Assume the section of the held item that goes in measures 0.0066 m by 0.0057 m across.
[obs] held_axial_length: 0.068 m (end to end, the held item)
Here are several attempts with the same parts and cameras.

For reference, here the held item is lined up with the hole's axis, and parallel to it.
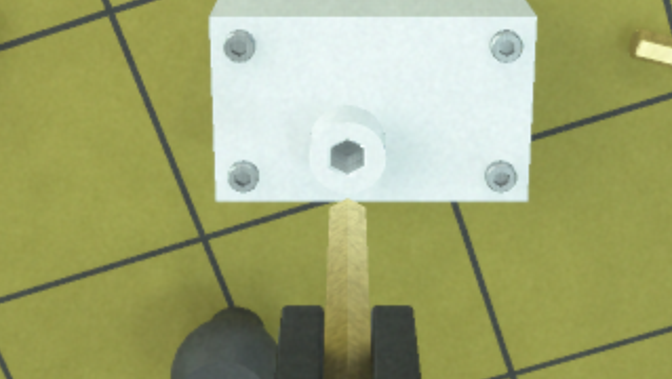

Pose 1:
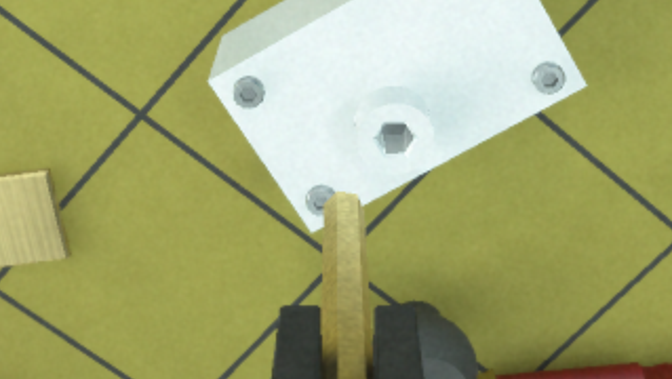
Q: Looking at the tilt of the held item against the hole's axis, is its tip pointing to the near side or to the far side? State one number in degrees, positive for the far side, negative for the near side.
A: 0
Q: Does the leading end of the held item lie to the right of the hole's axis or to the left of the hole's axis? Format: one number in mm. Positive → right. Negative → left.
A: -10
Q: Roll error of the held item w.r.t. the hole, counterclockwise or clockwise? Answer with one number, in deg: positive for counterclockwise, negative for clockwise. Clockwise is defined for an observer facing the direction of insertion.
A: -11
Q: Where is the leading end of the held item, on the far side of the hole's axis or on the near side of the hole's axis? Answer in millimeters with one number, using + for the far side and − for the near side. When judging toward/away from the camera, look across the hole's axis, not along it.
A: 1
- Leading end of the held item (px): (343, 206)
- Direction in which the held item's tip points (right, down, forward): [-0.01, -0.28, 0.96]
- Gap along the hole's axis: 20 mm
